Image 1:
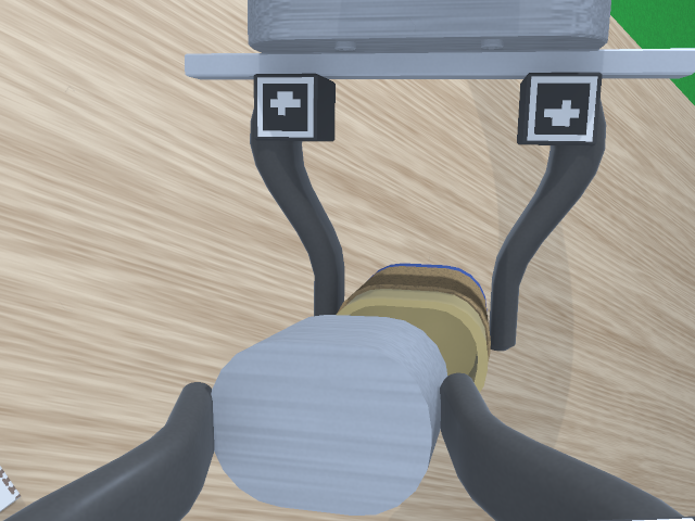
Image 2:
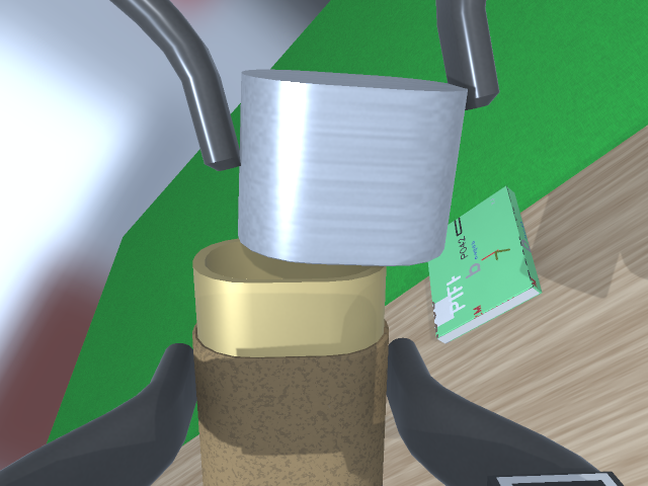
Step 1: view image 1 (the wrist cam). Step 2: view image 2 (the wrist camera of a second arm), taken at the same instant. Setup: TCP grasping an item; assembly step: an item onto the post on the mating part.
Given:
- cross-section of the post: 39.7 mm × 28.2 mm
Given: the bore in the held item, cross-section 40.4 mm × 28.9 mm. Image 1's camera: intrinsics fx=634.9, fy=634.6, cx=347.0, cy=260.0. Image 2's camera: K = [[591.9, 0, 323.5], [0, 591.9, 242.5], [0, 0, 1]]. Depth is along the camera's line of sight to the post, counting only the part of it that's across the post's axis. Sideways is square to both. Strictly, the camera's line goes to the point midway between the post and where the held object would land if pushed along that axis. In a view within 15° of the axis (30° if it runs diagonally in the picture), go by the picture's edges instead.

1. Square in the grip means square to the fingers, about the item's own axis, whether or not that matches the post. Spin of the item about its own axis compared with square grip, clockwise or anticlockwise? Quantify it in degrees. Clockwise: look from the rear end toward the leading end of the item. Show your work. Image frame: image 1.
Across its leading end, its midline runs from [270, 377] to [448, 388]
Square in the fingers, that would run from [270, 379] to [448, 386]
So it's rolled about 1° clockwise
Final answer: 1 degree clockwise
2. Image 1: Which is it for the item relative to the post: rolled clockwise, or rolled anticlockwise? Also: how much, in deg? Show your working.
Across its leading end, its midline runs from [270, 377] to [448, 388]
Matched to the post, that would run from [270, 373] to [448, 392]
So it's rolled about 2° anticlockwise
Final answer: 2 degrees anticlockwise
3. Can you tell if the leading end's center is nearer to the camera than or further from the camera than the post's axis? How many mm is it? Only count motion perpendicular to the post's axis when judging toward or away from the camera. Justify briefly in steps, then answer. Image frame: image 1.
Image 1: leading end at [356, 382], post at [403, 357]
Image 2: leading end at [340, 237], post at [290, 256]
Let g be the gap along the axis, d the offset away from image 1's camera, and s the offset to the right in image 1
s ≈ -7.5 mm
In image 1 it looks 9.9 mm out along the axis: 0.28 g + 0.96 d + 0.08 s = 9.9
In image 2 it looks 4.1 mm out along the axis: 0.94 g + 0.31 d + 0.13 s = 4.1
Solving: g = 2.0 mm, d = 10.4 mm
Final answer: 10.4 mm further
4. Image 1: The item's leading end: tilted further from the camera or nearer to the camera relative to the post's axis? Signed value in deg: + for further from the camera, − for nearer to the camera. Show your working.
Leading end at [356, 382]
30 mm back along its center line: [320, 422]
If it were straight, that would be at [329, 428]
The difference has a component of 0.5 px nearer to the camera
At about 4.78 px/mm, that's 0.5 / 4.78 = 0.1 mm
Its rear end leans asin(0.1 / 30) = 0° that way
Final answer: 0
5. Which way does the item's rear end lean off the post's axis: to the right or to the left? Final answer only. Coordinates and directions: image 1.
Left
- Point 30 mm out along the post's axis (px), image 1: [387, 397]
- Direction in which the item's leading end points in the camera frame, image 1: [0.25, -0.07, 0.97]
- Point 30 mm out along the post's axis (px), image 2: [288, 109]
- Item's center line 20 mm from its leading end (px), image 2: [348, 146]
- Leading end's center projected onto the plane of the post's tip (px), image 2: [340, 246]
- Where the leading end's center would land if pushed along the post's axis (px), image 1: [357, 380]
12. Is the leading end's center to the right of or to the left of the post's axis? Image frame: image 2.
Right
